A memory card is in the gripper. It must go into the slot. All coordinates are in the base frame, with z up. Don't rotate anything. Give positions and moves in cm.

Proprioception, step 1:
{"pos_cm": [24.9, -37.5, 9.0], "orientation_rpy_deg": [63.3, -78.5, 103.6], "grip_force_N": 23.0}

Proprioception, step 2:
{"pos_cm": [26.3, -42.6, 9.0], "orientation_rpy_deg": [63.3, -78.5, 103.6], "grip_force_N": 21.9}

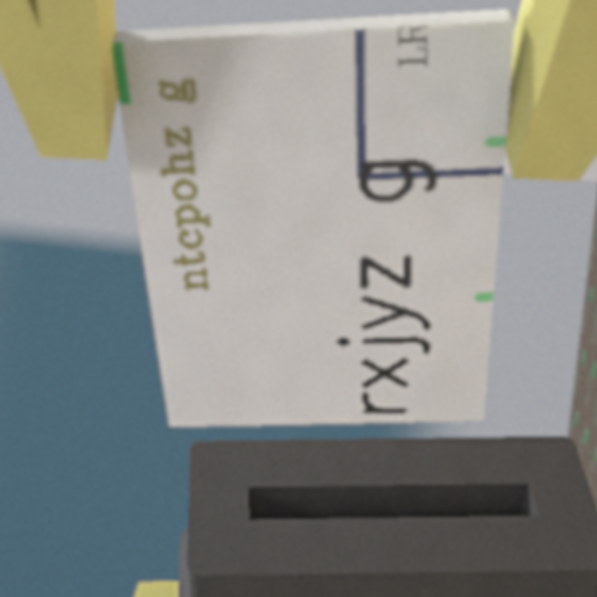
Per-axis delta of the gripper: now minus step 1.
[1.4, -5.1, 0.0]
